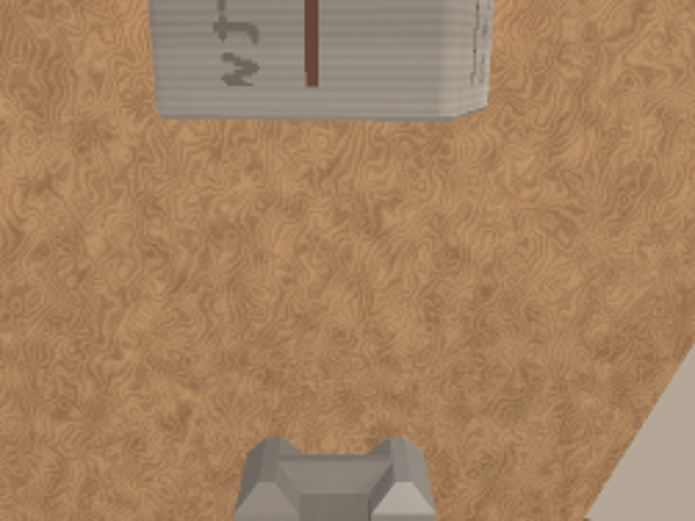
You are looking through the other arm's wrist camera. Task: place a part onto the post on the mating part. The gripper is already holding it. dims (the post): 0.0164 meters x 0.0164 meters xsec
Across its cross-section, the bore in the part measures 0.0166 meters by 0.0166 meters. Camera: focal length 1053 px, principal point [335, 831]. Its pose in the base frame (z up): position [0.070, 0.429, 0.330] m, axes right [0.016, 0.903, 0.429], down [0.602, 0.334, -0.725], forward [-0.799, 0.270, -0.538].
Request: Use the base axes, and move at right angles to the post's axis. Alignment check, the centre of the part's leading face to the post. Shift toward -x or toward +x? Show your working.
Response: Move to the right ≈ 0.1 mm, along [0.02, 0.90, 0.43]
Move away from the viewer ≈ -4.5 mm, along [-1.00, 0.02, 0.00]
x: 0.1 × 0.02 + -4.5 × -1.0 = 4.5 mm
So: +x
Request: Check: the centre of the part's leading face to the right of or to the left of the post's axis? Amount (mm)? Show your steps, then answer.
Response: Leading end at [333, 113], post at [335, 458]
Gap along the axis ≈ 24.3 mm
Pushed straight on, it lands at [333, 443]
Its miss has a component of 1.5 px to the left
Scale that way ≈ 11.41 px/mm
Offset = 1.5 / 11.41 = 0.1 mm
So: Left, 0.1 mm
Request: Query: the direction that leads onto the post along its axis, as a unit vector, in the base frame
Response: [0.01, 0.43, -0.90]
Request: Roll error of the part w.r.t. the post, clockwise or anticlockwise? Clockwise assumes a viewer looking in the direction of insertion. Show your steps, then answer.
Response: Across its leading end, its midline runs from [200, 112] to [472, 115]
Matched to the post, that would run from [193, 113] to [472, 113]
So it's rolled about 13° clockwise
So: Clockwise
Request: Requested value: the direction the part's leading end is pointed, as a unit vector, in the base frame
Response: [0.01, 0.43, -0.90]
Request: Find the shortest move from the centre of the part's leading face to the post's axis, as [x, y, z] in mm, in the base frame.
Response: [4.5, 0.0, 0.1]
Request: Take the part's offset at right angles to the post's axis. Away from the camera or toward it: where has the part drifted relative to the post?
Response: Away from it
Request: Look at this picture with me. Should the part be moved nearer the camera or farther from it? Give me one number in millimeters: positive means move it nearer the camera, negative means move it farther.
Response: +4.5 mm
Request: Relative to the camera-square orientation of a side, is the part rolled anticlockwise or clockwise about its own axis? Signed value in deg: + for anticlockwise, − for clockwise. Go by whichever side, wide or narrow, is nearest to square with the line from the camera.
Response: -13
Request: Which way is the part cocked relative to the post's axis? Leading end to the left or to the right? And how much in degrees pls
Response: 0°
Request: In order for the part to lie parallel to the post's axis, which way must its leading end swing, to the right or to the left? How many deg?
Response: 0°
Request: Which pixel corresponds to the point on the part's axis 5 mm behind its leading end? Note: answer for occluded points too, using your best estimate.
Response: [333, 30]
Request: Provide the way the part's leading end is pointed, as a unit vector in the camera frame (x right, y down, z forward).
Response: [0.00, 0.80, 0.59]
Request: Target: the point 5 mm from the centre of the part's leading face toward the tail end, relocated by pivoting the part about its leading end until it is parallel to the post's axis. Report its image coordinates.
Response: [333, 30]
